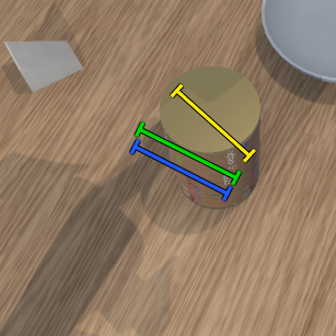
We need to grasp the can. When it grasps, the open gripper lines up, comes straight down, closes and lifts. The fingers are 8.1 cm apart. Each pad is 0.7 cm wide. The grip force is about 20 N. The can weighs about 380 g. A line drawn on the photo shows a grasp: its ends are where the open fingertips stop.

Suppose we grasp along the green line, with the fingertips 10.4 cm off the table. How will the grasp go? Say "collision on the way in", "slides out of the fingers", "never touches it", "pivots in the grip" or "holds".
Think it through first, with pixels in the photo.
Open fingertips: (139, 129) and (236, 177)
Way in: clear.
The fingers overlap it by 0.6 cm from their tips.
They meet a corner or a slope.
That's too steep for friction to hold.
Answer: slides out of the fingers
